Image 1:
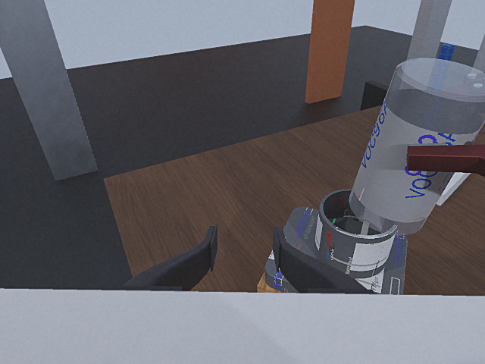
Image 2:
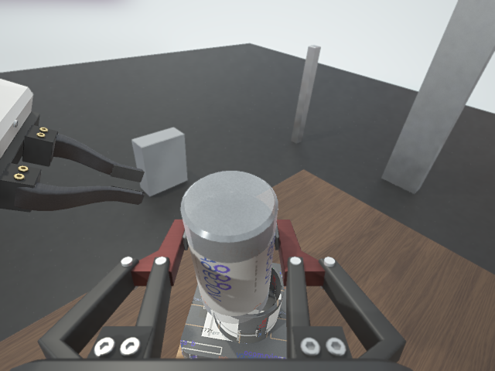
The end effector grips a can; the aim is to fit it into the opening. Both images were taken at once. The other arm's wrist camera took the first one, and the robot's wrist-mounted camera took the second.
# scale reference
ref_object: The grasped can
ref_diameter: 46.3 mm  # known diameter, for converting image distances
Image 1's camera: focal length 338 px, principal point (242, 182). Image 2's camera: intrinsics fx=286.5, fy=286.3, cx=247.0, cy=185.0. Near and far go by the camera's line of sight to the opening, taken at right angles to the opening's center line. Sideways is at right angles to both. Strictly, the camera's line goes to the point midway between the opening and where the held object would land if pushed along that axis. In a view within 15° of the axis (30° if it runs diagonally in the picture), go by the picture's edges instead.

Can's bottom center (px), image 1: (384, 210)

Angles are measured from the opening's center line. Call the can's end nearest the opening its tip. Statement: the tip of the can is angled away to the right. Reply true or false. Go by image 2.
true

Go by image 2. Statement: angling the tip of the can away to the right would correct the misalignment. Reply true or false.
false
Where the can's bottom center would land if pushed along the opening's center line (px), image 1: (380, 224)
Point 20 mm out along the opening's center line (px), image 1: (363, 187)
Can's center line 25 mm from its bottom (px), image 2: (233, 271)
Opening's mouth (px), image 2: (249, 283)

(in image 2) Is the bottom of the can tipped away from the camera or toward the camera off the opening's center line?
Away
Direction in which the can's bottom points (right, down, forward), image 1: [-0.06, 0.76, 0.65]
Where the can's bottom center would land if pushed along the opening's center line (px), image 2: (234, 300)

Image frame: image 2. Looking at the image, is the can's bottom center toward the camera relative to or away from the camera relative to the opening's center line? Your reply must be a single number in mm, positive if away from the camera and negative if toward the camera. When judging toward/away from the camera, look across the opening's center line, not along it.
-15.2

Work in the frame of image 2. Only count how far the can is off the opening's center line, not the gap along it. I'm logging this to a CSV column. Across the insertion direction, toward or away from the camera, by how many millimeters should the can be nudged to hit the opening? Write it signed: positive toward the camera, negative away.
-15.2
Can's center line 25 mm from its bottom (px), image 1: (398, 180)
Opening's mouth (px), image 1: (358, 211)
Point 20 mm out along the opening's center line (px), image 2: (251, 266)
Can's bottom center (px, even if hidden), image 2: (235, 290)

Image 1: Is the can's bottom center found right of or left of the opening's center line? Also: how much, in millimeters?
Right, 15.7 mm

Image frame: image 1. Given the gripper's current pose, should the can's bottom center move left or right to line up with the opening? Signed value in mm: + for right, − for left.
-15.7
